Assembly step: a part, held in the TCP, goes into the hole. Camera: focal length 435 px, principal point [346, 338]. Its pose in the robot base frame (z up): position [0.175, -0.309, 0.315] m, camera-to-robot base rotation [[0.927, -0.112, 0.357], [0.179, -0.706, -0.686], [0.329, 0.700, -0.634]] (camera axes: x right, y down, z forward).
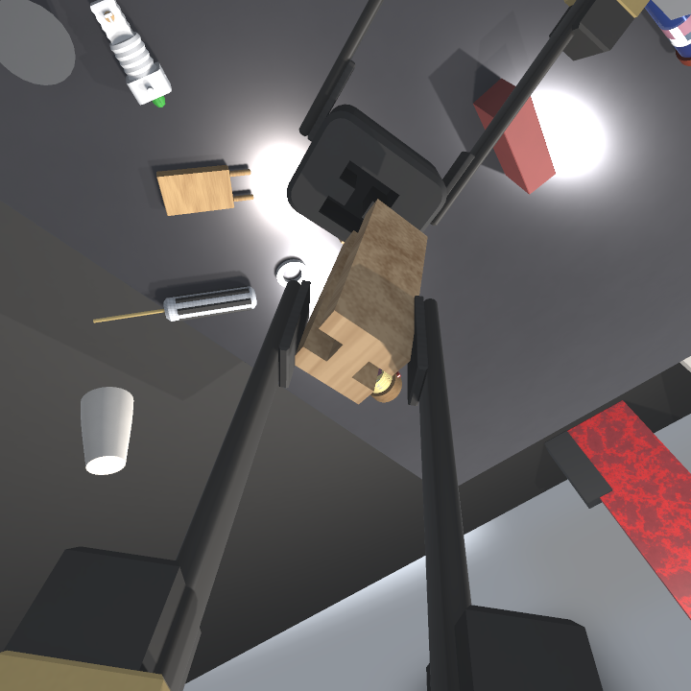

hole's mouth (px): [358, 203]
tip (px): [384, 240]
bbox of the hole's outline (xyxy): [321, 160, 395, 242]
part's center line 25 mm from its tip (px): [372, 279]
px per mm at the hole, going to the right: 2.8
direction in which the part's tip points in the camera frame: [0.20, -0.63, 0.75]
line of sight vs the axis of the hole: 16°
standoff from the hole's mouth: 13.4 mm
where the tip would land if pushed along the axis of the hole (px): [383, 227]
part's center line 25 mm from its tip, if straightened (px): [385, 270]
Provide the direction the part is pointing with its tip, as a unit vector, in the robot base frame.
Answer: [0.53, -0.03, -0.85]
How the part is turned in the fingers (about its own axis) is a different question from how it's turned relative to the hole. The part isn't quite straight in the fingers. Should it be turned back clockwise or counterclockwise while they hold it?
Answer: It should be turned back counterclockwise, 28 degrees.
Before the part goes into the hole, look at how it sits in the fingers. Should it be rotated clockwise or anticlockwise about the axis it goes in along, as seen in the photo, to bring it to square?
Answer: It should be rotated anticlockwise.
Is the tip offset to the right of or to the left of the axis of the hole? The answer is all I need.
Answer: right
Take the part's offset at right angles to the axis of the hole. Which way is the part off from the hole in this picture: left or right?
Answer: right
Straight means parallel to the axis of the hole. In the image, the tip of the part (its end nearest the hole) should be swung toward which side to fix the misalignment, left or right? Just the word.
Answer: left
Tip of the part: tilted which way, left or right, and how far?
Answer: 9° to the right
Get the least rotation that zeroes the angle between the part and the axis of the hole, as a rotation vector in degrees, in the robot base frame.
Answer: [-7, 7, -5]
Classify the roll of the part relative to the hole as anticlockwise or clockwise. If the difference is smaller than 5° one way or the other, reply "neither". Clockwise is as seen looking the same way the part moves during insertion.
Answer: neither
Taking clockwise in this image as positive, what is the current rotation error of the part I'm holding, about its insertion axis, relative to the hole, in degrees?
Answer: +2°
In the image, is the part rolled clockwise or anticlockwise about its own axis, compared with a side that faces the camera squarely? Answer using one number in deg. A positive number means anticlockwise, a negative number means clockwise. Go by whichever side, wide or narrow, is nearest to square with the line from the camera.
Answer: -21
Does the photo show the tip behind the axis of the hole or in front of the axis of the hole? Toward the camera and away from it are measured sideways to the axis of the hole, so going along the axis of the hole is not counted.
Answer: behind
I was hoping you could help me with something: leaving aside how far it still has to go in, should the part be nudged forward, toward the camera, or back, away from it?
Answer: forward
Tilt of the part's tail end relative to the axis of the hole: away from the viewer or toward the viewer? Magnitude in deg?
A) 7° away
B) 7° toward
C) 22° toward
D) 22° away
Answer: A
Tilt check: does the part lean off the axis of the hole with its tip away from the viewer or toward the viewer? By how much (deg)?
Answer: 7° toward
